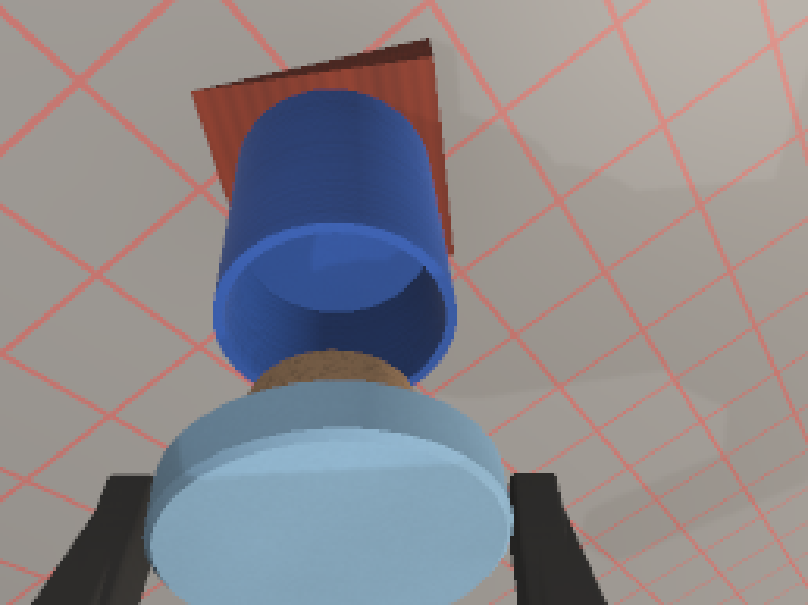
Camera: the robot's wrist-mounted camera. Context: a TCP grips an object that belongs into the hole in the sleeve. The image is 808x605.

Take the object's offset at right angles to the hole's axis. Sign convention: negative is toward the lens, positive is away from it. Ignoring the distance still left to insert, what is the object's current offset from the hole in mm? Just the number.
7.2
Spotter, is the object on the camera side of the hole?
No
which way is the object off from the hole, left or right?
left
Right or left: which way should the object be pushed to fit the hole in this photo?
It should be pushed to the right.
